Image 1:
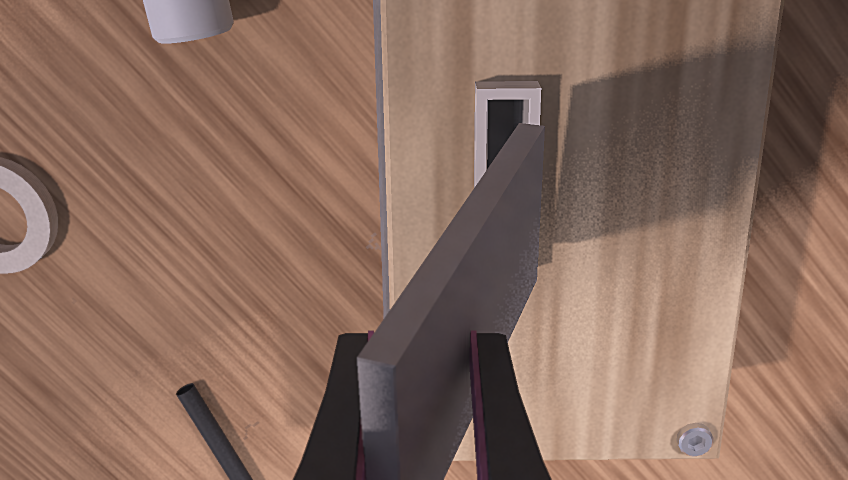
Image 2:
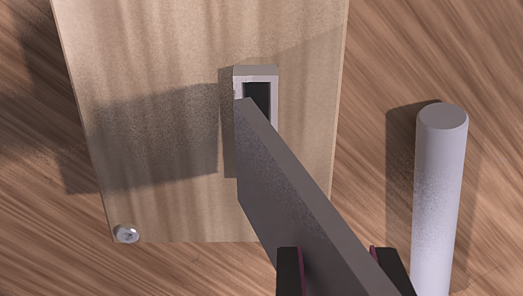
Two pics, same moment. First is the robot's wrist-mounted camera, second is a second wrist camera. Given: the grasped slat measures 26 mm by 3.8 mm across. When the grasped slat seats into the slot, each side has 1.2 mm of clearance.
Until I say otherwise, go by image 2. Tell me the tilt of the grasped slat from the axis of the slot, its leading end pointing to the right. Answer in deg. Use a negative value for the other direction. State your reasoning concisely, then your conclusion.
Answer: Leading end at (243, 150)
30 mm back along its center line: (297, 236)
If it were straight, that would be at (239, 256)
The difference has a component of 56.8 px to the right
At about 5.63 px/mm, that's 56.8 / 5.63 = 10.1 mm
Its tail end leans asin(10.1 / 30) = 20° that way, so its leading end points to the left
Answer: -20
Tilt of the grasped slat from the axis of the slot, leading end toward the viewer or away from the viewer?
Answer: Away
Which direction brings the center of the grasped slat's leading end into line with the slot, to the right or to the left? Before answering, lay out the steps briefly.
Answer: Leading end at (243, 150), slot at (256, 135)
Gap along the axis ≈ 5.9 mm
Pushed straight in, it lands at (243, 134)
Its miss has a component of 12.7 px to the left
Scale that way ≈ 4.38 px/mm
Offset = 12.7 / 4.38 = 2.9 mm
Answer: Right
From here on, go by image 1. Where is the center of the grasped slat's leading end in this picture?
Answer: (528, 204)
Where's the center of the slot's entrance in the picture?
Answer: (506, 188)
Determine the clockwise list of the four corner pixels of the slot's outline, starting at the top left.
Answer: (488, 100), (529, 99), (523, 270), (485, 270)
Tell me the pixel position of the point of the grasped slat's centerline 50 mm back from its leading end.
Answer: (413, 411)
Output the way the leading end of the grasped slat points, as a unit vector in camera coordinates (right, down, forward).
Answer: [0.34, -0.47, 0.81]
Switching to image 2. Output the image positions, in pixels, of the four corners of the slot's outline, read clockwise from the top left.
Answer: (241, 82), (270, 82), (269, 181), (244, 181)
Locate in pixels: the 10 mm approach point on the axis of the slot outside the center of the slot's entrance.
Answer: (256, 163)
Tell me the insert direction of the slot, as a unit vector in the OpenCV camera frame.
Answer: [0.00, -0.63, 0.78]
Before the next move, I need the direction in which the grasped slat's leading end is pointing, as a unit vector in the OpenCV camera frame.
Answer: [-0.34, -0.50, 0.80]
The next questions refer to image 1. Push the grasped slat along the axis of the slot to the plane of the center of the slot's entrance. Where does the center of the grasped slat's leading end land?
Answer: (524, 190)
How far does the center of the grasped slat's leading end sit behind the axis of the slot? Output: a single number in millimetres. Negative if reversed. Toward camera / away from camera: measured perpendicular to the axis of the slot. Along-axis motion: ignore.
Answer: 1.1
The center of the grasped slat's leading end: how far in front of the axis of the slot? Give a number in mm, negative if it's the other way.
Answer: -1.1
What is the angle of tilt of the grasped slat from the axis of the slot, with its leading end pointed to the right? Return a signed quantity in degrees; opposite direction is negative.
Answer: 21
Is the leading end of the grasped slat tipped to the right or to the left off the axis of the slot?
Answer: Right
